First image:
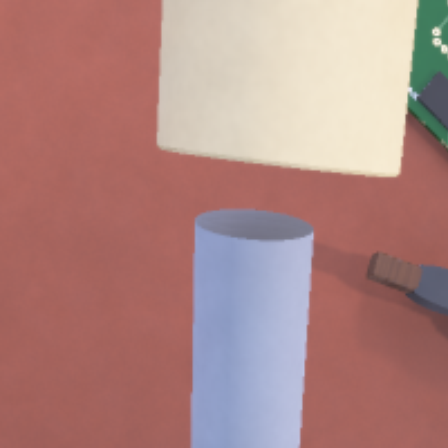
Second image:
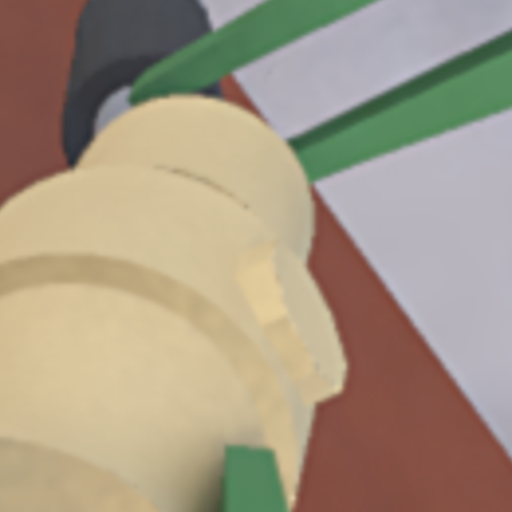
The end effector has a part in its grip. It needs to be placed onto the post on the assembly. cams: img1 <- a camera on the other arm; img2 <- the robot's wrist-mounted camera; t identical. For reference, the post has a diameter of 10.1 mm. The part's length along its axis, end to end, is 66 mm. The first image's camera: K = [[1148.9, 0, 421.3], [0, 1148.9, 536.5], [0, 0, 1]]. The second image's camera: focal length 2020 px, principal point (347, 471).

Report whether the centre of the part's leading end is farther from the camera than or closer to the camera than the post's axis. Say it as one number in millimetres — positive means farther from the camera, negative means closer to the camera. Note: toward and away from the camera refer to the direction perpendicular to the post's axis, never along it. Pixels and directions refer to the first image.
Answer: -5.6

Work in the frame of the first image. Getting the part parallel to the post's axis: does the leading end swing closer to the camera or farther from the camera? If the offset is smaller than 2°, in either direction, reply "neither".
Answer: Farther

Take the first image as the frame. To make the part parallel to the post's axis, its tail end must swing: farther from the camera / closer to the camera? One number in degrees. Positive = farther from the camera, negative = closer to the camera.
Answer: -10

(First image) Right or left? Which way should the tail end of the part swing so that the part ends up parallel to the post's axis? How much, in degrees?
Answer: Left, 1°

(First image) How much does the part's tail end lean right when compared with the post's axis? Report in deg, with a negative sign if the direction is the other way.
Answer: 1
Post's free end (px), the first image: (254, 224)
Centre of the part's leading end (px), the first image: (279, 162)
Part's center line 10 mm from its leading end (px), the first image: (289, 26)
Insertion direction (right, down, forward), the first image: [-0.11, 0.87, 0.48]
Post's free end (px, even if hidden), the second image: (144, 247)
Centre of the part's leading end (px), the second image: (193, 214)
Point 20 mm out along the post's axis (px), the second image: (144, 320)
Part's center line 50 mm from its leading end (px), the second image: (68, 493)
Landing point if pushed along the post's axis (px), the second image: (191, 194)
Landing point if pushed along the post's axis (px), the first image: (275, 243)

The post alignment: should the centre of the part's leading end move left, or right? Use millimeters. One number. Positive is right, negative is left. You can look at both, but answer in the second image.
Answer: -3.9
